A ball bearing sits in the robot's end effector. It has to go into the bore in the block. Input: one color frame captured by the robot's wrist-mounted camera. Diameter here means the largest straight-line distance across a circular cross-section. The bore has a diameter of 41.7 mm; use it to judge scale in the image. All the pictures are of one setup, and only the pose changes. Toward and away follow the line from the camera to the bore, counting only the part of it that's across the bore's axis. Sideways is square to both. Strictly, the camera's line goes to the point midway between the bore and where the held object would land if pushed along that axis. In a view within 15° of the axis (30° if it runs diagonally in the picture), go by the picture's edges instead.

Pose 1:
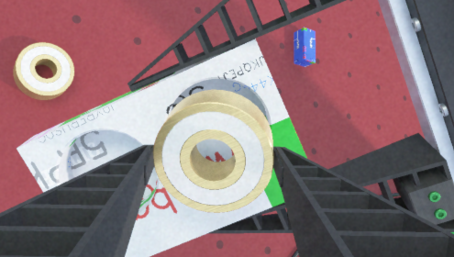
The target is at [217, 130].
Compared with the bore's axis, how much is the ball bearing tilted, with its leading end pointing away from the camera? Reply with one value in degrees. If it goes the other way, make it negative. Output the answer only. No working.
-3.9
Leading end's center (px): [216, 142]
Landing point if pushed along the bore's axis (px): [217, 130]

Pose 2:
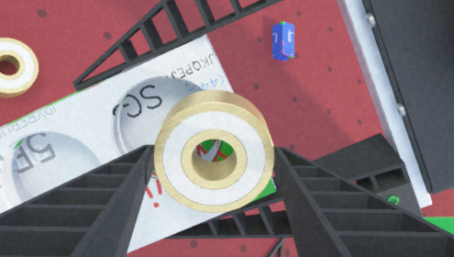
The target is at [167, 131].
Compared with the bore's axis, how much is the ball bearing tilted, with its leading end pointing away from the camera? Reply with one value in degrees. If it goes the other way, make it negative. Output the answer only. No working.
-2.2
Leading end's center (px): [214, 142]
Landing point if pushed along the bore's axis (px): [214, 136]

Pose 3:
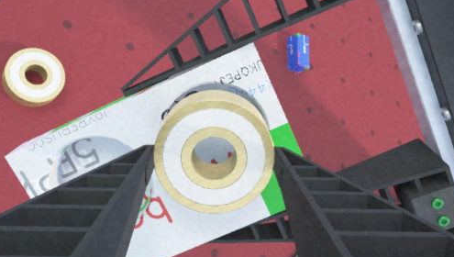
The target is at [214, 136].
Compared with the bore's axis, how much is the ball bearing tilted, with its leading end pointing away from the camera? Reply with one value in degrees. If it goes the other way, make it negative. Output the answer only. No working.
0.0
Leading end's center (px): [214, 144]
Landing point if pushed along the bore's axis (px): [214, 136]

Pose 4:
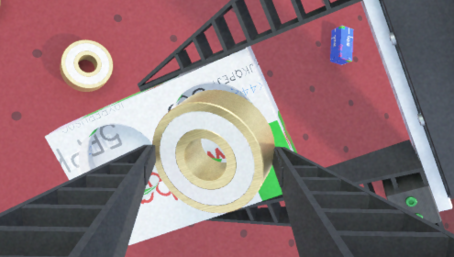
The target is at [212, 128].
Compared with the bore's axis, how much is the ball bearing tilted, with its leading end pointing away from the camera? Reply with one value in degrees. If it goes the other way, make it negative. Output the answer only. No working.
-7.6
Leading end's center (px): [220, 143]
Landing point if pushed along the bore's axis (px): [232, 116]

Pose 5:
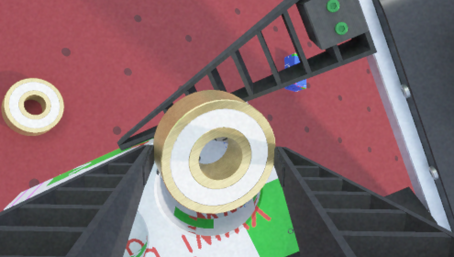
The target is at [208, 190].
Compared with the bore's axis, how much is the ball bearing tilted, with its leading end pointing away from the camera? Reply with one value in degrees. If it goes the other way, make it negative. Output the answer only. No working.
-0.4
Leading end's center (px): [208, 144]
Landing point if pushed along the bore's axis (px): [208, 137]

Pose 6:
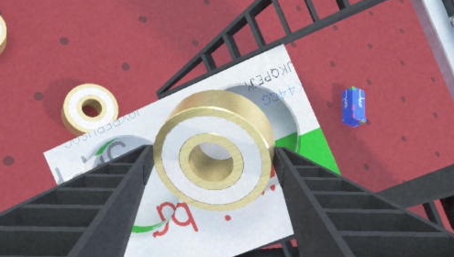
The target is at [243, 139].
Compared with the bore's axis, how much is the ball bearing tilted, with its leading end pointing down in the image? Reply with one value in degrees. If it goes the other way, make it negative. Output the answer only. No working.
-20.6
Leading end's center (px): [218, 141]
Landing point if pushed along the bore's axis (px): [221, 138]

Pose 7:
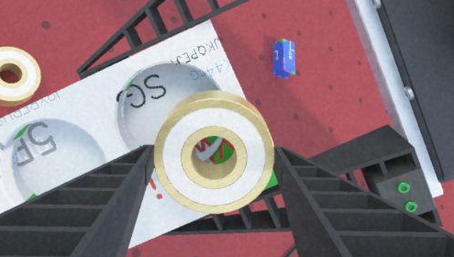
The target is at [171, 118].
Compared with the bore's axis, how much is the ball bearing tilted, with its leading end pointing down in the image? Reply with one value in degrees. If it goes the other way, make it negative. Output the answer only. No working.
-1.3
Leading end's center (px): [214, 144]
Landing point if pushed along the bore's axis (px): [214, 141]

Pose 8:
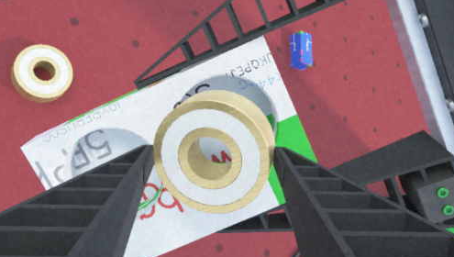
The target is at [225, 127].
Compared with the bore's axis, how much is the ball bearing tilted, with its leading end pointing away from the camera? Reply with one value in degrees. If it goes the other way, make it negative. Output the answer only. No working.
-0.5
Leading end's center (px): [219, 144]
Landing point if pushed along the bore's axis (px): [219, 132]
